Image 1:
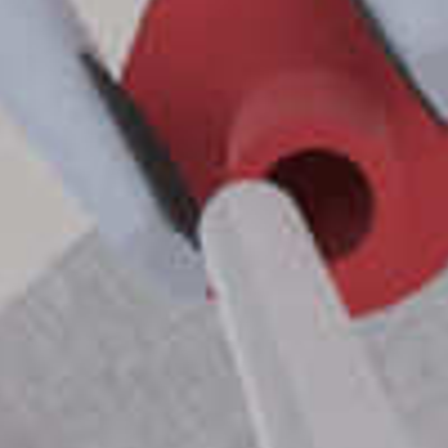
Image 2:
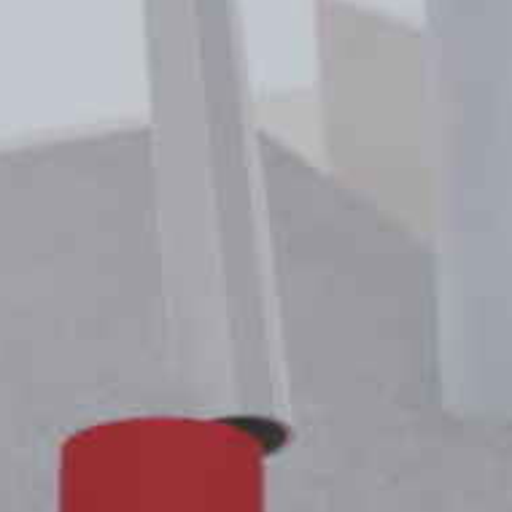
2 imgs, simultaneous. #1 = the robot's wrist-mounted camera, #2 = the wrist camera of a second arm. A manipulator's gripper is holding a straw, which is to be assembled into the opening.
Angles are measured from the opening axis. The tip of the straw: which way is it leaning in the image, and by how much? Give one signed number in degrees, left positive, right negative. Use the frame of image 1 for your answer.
6°
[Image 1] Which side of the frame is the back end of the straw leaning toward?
Right
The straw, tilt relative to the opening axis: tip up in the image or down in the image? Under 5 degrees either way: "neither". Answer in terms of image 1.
neither
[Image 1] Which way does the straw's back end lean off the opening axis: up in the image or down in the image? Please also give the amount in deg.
Down, 1 degree
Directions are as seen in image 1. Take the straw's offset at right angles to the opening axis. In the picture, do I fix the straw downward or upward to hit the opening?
Fix it upward in the picture.
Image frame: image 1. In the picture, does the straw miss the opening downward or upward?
It misses downward in the picture.
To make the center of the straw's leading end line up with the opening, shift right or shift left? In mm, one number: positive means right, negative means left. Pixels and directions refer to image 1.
6.5
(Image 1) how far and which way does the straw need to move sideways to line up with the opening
6.5 mm right
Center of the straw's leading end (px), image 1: (250, 230)
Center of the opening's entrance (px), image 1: (315, 207)
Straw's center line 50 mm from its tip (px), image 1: (307, 378)
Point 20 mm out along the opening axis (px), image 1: (319, 253)
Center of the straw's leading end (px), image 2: (236, 439)
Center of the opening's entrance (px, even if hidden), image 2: (161, 454)
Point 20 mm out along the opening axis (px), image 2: (161, 255)
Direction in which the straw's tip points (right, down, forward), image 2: [0.07, 0.89, -0.46]
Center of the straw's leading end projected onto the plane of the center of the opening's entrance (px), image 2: (236, 446)
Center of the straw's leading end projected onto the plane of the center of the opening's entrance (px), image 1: (250, 229)
